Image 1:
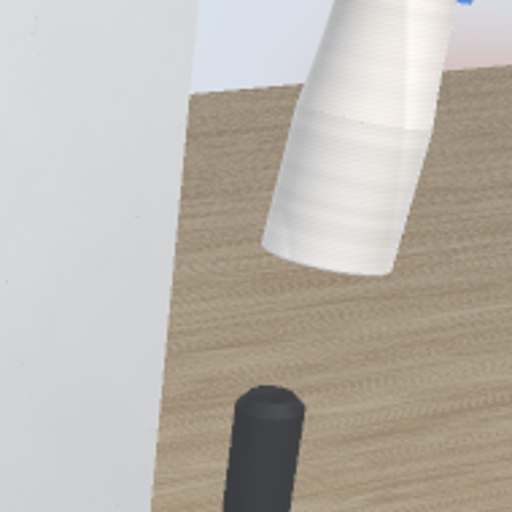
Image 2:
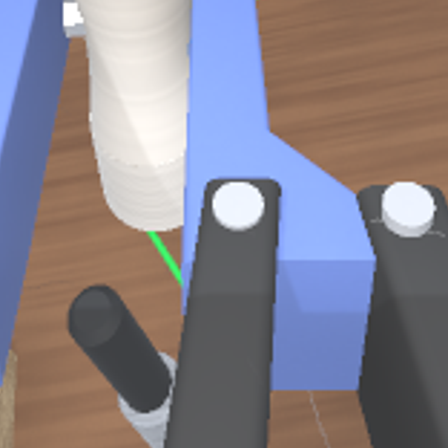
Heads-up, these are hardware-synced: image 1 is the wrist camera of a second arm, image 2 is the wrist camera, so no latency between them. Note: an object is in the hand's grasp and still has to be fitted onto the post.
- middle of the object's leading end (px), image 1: [325, 258]
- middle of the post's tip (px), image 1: [271, 394]
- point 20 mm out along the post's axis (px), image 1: [291, 250]
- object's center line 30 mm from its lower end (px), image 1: [387, 31]
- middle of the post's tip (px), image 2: [91, 311]
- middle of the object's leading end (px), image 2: [159, 177]
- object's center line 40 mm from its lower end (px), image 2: [138, 26]
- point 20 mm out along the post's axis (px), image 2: [54, 261]
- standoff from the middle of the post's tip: 12.9 mm
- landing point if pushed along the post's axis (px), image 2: [176, 212]
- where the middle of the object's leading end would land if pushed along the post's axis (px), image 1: [312, 345]
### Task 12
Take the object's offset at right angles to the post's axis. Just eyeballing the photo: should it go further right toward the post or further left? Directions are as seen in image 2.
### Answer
It should go further left.
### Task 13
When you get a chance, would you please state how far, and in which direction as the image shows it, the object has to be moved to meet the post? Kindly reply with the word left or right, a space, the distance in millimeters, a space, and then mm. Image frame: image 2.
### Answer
left 14.0 mm
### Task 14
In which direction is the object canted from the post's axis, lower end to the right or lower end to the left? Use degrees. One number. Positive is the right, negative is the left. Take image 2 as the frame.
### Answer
-9.7
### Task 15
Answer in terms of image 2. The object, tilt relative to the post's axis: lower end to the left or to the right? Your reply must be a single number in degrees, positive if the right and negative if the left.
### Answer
-9.7
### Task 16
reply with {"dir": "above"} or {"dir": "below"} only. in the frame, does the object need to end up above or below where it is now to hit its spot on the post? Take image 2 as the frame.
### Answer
{"dir": "below"}
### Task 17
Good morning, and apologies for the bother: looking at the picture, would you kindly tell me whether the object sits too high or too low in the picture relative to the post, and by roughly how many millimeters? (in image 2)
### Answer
Too high, by 15.5 mm
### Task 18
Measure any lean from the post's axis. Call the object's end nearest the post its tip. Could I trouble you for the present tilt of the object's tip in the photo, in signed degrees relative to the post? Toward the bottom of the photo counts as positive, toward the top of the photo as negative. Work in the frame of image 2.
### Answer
+3.2°
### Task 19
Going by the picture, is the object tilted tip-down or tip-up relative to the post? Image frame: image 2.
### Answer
tip-down
